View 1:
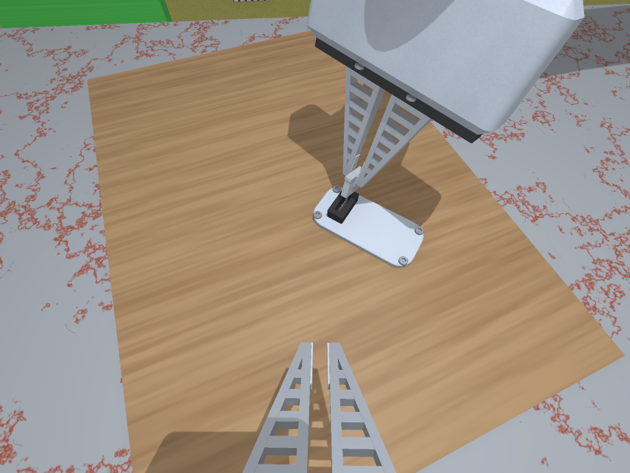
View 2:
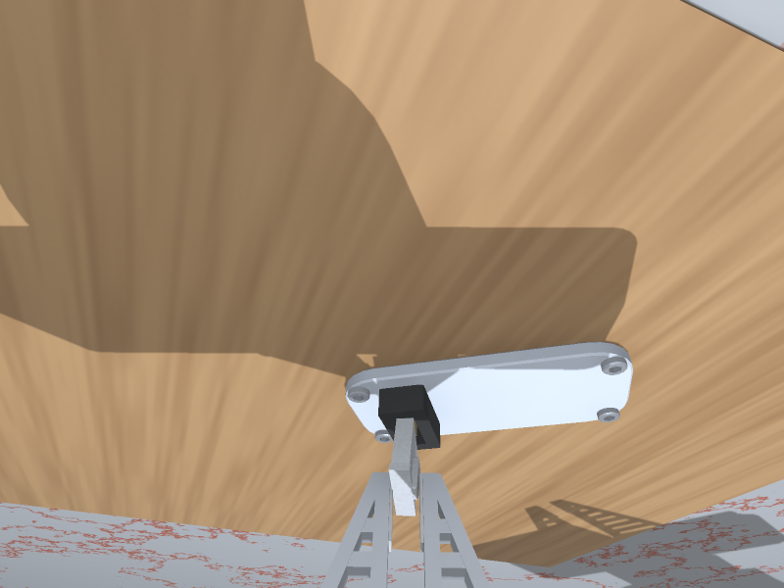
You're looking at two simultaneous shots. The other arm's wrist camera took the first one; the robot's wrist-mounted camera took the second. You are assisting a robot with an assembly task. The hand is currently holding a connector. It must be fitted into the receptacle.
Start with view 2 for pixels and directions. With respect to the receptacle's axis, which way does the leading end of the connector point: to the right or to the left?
right
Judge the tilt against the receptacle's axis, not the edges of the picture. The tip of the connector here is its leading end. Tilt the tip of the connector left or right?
Left
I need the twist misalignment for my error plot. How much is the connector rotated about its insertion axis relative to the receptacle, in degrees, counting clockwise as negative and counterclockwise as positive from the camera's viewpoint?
-8°
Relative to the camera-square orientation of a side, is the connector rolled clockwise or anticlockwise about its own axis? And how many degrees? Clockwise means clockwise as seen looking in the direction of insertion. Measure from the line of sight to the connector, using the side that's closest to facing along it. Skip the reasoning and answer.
anticlockwise, 9 degrees
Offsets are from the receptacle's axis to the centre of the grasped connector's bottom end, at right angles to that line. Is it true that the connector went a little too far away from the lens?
No
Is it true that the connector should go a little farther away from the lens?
Yes
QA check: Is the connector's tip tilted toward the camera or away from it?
The tip is tilted 15° away from the camera.
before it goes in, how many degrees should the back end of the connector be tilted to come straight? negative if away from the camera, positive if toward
-15°
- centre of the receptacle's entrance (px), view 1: (343, 202)
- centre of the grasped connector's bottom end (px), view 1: (349, 191)
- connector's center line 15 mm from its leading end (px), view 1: (354, 175)
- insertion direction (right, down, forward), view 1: [-0.02, 0.47, 0.88]
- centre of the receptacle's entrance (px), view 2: (411, 431)
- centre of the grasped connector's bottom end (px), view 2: (407, 439)
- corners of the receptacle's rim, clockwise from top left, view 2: (394, 419), (413, 417), (426, 443), (409, 445)
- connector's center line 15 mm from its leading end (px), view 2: (403, 487)
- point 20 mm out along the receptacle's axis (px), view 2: (411, 502)
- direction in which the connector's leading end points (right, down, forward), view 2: [0.09, -0.57, 0.82]
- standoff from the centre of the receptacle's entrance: 5.3 mm
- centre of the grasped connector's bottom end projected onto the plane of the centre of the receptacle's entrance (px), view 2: (407, 421)
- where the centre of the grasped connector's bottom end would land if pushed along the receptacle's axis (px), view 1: (349, 196)
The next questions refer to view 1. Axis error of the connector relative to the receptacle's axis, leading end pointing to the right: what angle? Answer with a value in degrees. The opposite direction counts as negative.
-5
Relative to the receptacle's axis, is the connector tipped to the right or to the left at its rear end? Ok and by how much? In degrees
right, 5 degrees
